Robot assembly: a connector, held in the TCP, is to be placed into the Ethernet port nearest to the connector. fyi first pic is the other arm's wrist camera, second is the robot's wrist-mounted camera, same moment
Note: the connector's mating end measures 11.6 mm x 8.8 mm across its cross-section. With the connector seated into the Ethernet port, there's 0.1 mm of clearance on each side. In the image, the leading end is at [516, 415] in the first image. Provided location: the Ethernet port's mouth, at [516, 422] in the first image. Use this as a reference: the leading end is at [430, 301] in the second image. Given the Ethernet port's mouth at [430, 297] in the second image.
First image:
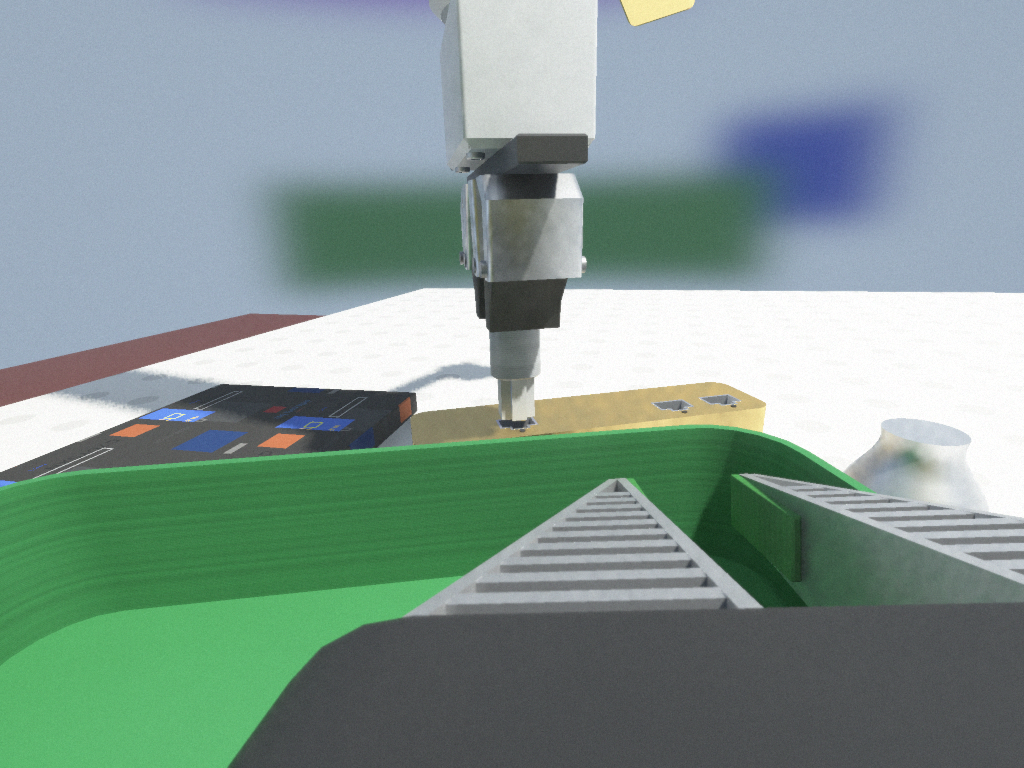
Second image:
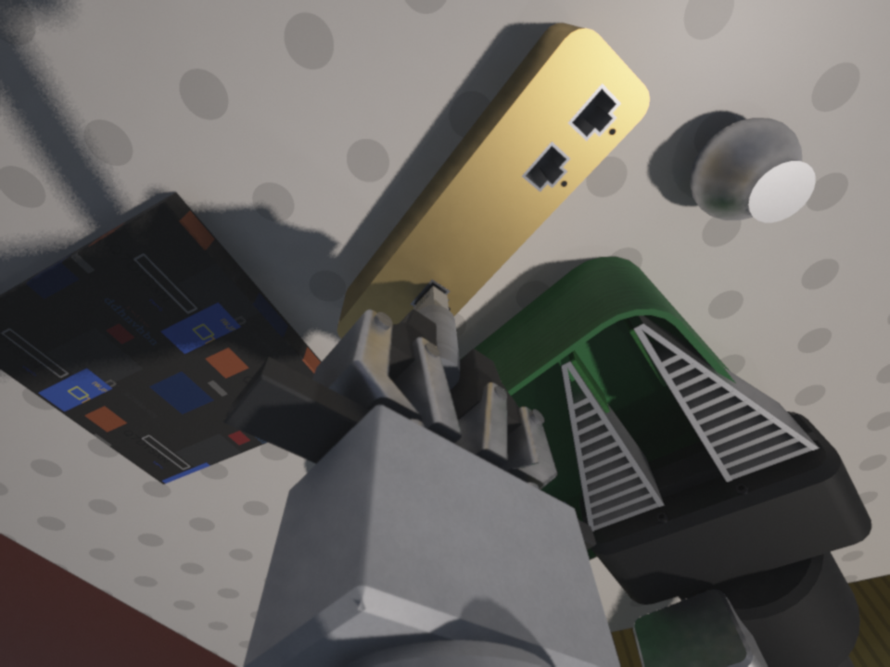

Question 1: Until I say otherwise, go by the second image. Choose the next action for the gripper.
It's lined up and straight, so guide it straight in.

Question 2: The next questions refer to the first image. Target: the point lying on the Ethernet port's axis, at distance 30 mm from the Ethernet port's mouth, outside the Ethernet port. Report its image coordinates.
[514, 338]

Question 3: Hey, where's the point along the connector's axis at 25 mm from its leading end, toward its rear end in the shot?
[514, 345]

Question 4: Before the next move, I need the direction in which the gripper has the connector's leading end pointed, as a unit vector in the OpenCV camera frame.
[0.02, 0.95, 0.30]

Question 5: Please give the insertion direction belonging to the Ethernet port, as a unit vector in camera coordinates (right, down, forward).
[0.03, 0.95, 0.30]

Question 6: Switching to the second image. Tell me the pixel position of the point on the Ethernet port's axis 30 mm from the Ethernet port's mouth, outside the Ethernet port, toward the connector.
[431, 346]

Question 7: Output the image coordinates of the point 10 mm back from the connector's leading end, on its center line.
[430, 316]

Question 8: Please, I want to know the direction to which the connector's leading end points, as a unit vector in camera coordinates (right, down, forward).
[-0.05, -0.59, 0.81]

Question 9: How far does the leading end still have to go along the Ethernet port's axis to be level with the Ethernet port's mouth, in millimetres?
2.6 mm

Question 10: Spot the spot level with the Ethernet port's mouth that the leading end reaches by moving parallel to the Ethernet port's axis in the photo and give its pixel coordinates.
[430, 297]

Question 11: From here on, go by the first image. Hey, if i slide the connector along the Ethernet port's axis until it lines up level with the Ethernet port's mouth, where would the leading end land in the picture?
[516, 422]

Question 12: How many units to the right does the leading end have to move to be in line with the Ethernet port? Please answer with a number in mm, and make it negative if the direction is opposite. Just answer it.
0.0
